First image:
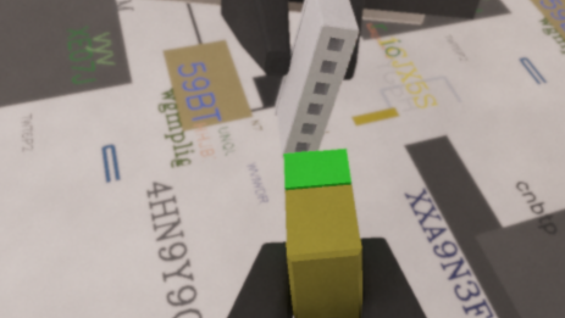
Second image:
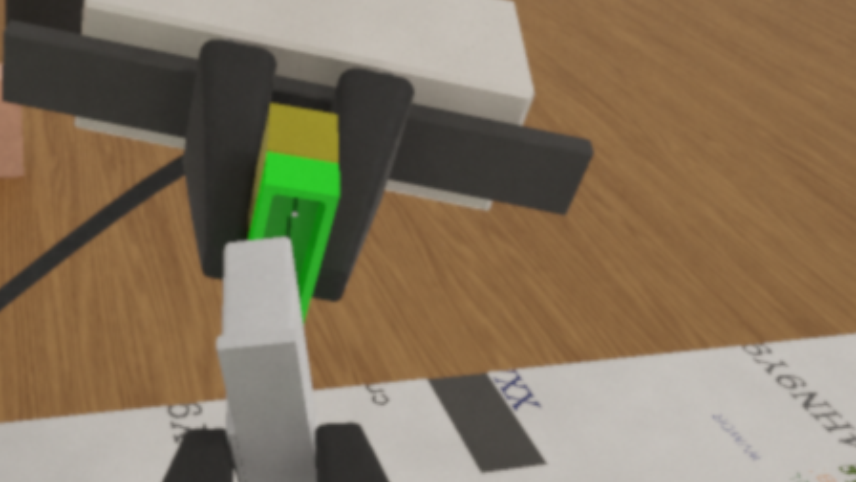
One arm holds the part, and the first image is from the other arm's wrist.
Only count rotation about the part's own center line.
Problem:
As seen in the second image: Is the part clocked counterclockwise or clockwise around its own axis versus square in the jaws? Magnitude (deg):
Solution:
counterclockwise, 4.7°
